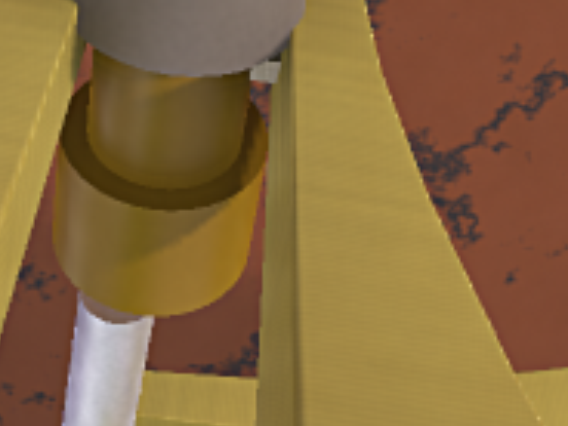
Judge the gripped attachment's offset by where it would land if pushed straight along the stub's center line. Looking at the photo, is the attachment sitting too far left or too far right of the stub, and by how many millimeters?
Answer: Too far right, 2 mm
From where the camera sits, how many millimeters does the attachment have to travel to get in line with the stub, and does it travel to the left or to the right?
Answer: 2 mm, to the left
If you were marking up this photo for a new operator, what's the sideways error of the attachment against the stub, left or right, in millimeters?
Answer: Right, 2 mm
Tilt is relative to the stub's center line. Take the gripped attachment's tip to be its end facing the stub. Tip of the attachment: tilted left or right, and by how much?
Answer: Right by 2°
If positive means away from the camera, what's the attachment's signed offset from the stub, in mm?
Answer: -3 mm
